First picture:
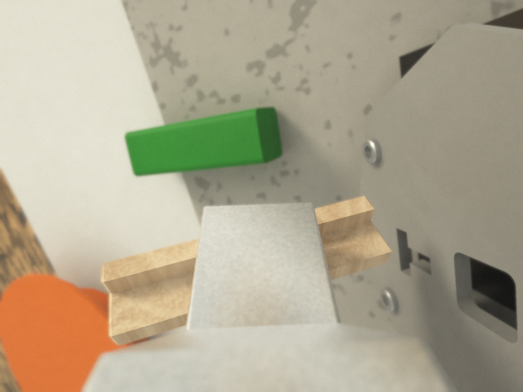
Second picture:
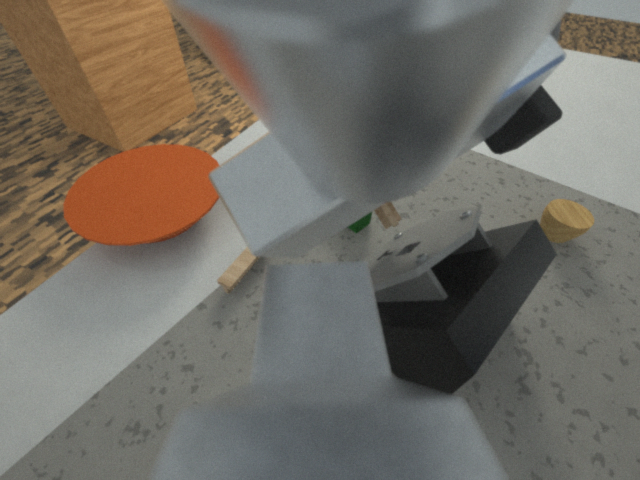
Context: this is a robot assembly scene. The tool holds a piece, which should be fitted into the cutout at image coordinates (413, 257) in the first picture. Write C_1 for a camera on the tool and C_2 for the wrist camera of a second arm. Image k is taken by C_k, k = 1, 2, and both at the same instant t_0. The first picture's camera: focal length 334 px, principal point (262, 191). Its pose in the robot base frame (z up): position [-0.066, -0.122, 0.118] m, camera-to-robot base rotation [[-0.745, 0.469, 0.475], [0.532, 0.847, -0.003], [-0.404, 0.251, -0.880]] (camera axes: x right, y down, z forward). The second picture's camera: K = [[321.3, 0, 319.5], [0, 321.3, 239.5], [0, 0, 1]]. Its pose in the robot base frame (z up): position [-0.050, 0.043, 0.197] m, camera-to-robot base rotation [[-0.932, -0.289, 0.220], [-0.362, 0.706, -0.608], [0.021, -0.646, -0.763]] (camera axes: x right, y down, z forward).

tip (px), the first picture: (375, 234)
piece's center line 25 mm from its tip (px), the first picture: (259, 267)
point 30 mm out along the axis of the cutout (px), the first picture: (295, 290)
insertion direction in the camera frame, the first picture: [0.96, -0.21, 0.17]
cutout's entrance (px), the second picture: (386, 254)
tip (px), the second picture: (394, 224)
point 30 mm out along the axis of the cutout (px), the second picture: (361, 214)
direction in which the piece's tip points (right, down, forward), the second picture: [0.54, 0.83, 0.13]
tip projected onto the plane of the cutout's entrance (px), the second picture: (405, 242)
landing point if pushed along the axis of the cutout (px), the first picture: (431, 219)
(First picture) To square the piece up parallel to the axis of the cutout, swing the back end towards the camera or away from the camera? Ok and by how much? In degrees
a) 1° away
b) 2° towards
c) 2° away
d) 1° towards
c
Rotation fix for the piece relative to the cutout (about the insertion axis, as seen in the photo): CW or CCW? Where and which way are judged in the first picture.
CCW
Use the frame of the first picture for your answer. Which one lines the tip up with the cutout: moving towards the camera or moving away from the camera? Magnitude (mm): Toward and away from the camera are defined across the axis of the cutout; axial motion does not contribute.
12 mm away
